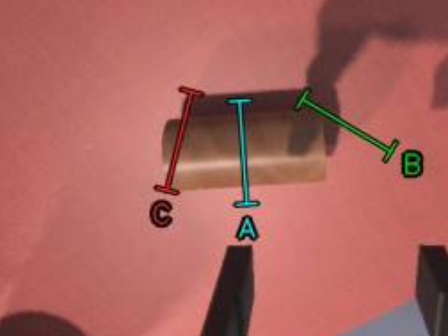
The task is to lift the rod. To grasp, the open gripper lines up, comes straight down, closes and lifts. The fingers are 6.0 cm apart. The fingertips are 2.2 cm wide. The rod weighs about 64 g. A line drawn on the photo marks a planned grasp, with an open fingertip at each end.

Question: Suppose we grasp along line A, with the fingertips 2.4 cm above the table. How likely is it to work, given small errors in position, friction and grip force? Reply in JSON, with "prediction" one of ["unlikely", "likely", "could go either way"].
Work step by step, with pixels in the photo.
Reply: Open fingertips: [239, 100] and [246, 204]
Way in: clear.
The fingers overlap it by 1.6 cm from their tips.
Width at the pads: 3.9 cm
Once gripped, the pads press on it about 15° from head-on.
Weight: about 64 g
Center of mass: [248, 149], 0.2 cm horizontally from the middle of where it's gripped
The pads can hold that.
Answer: {"prediction": "likely"}
